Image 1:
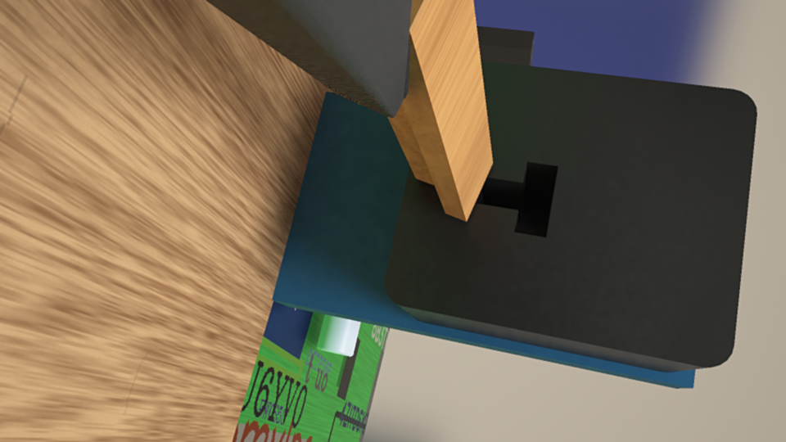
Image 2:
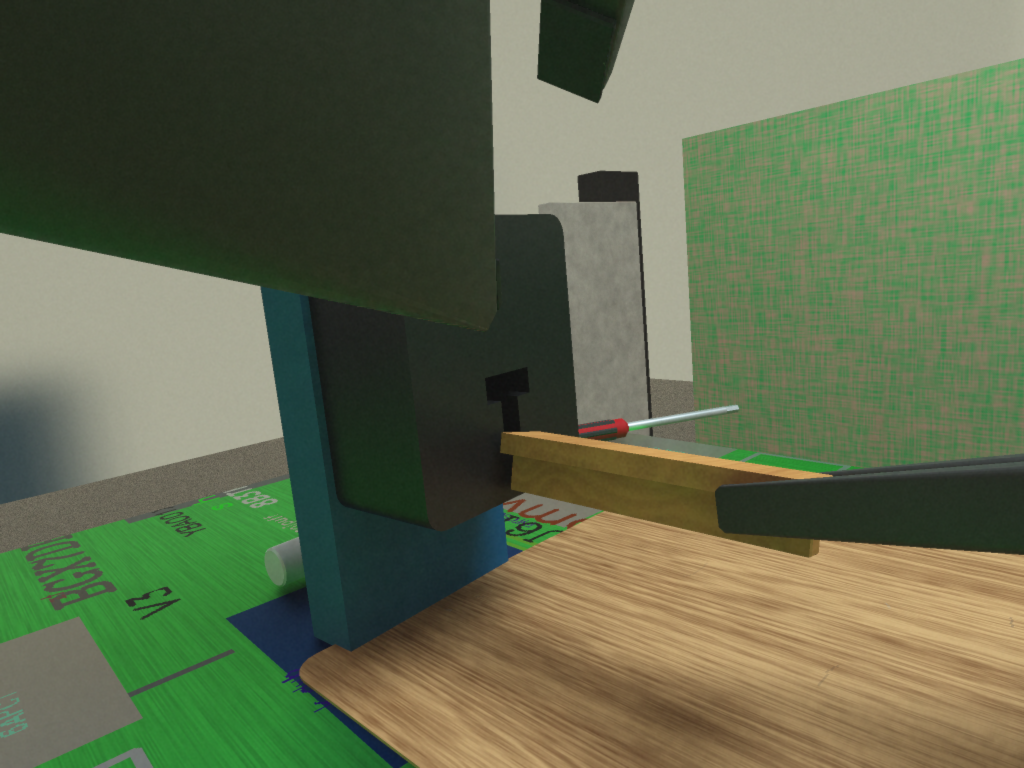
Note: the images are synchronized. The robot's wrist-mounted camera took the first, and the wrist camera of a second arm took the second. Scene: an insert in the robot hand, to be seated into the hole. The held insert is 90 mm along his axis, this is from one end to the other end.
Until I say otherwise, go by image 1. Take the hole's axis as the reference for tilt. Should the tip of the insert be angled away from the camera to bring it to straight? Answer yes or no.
yes
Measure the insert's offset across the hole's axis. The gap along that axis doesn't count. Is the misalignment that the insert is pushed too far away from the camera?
Yes
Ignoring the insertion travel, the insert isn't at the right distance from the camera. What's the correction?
Bring it closer to the camera.
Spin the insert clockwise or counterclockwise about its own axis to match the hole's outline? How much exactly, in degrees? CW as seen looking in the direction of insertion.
13° counterclockwise
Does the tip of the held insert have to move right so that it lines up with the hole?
Yes
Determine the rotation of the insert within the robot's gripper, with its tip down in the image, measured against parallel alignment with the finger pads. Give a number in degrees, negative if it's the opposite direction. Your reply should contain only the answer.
+1
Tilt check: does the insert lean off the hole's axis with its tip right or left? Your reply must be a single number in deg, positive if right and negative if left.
+1
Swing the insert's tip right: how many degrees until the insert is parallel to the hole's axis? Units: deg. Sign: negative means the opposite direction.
-1
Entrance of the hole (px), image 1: (514, 195)
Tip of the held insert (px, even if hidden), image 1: (449, 181)
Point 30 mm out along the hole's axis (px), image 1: (515, 156)
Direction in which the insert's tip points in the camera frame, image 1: [0.19, 0.28, 0.94]
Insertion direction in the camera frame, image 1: [0.17, 0.25, 0.95]
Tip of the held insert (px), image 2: (517, 460)
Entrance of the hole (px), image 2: (509, 404)
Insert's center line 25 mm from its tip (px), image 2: (583, 472)
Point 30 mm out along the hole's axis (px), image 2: (591, 410)
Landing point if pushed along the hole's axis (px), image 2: (513, 459)
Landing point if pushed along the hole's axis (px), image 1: (450, 182)
